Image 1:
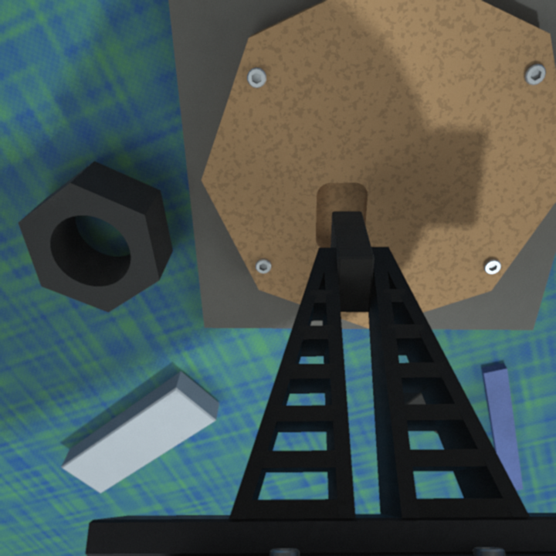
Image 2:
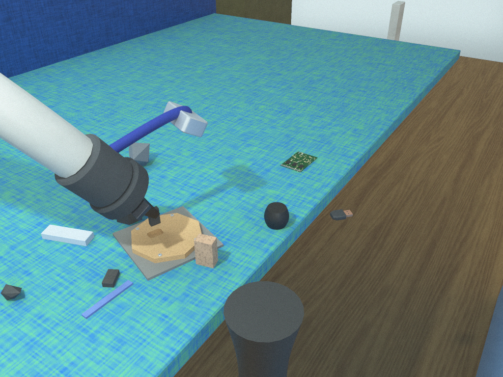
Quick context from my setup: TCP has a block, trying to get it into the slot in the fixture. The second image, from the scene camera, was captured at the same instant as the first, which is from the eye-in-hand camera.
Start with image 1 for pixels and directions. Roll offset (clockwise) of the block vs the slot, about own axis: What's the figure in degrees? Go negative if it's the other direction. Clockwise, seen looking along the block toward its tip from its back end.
0
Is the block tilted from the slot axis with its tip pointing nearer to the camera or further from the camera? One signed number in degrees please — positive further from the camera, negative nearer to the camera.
0
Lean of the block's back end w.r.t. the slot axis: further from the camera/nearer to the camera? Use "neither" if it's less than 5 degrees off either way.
neither
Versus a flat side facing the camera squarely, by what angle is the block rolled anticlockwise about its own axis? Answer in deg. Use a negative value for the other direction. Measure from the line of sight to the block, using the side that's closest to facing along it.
-12
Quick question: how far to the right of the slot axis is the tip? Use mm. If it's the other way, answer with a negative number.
+0.3
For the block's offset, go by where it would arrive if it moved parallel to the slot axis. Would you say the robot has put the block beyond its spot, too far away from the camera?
No
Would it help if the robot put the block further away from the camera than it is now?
Yes
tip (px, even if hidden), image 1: (345, 236)
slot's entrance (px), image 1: (341, 217)
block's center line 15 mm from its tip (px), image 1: (350, 262)
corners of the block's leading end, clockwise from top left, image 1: (333, 212), (360, 212), (356, 258), (331, 258)
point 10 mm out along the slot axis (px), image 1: (343, 231)
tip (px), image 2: (154, 223)
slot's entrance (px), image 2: (155, 233)
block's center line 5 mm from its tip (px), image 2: (154, 221)
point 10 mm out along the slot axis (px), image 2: (154, 227)
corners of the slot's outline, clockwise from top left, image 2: (145, 233), (159, 227), (164, 233), (150, 238)
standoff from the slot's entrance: 16.5 mm
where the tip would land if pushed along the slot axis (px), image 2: (156, 232)
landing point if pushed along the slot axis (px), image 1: (341, 212)
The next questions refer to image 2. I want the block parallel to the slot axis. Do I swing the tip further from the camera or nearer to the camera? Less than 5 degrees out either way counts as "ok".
ok
